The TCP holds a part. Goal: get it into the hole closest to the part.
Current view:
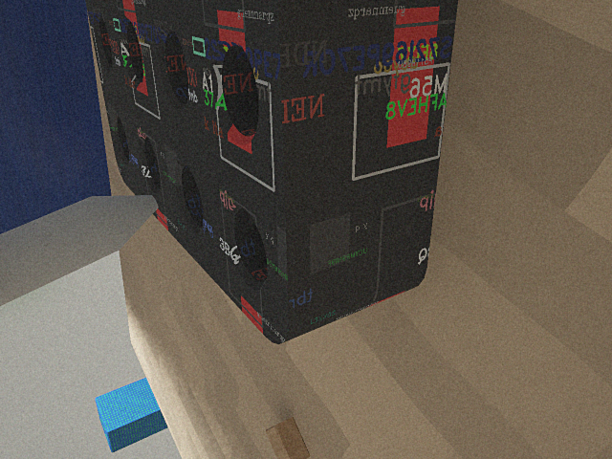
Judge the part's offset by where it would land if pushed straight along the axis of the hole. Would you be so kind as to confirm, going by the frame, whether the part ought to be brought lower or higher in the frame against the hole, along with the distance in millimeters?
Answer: Lower, 1.2 mm

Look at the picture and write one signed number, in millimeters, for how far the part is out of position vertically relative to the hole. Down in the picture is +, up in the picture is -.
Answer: -1.2 mm

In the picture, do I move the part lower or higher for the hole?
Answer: Move it lower in the picture.

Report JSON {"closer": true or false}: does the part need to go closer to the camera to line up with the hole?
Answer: {"closer": false}

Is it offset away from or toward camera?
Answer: Toward

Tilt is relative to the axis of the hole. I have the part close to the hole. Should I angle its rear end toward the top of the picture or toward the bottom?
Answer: Top

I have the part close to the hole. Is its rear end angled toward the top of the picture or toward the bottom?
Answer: Bottom

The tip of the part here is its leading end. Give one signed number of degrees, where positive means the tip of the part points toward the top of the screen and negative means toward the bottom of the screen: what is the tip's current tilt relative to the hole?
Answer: 11

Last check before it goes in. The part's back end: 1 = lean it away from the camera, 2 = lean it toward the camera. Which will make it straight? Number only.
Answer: 2
